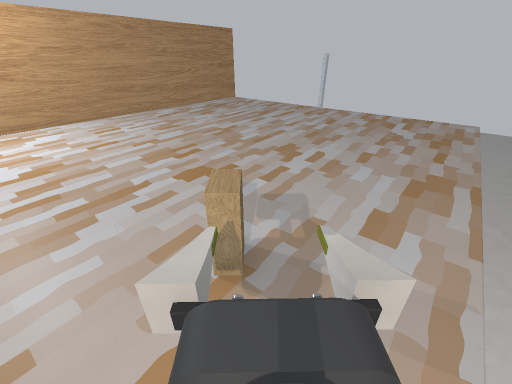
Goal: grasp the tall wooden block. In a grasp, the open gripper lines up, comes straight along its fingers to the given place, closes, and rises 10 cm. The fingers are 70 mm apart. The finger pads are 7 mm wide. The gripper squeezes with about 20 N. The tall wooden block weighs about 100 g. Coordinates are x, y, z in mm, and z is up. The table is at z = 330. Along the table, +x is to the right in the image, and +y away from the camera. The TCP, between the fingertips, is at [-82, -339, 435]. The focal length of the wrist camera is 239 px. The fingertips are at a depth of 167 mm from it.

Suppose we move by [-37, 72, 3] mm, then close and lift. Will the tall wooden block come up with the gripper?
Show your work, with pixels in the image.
Open fingertips: [188, 180] and [261, 179]
Their height above the table: 108 mm
Way in: clear.
The fingers overlap it by 21 mm from their tips.
Width at the pads: 31 mm
Once gripped, the pads press on it head-on.
Weight: about 100 g
Center of mass: [227, 222]
The pads can hold that.
Answer: Yes.

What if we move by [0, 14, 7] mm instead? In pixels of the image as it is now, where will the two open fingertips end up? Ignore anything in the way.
[219, 210] and [314, 209]

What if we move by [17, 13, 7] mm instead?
[242, 211] and [337, 209]

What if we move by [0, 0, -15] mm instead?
[219, 246] and [315, 244]

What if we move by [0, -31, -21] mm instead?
[213, 287] and [324, 285]

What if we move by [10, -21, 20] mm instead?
[226, 225] and [346, 224]

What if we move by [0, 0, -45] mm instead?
[222, 274] and [310, 273]

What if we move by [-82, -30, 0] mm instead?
[72, 261] and [190, 260]

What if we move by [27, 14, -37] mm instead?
[256, 254] and [341, 253]
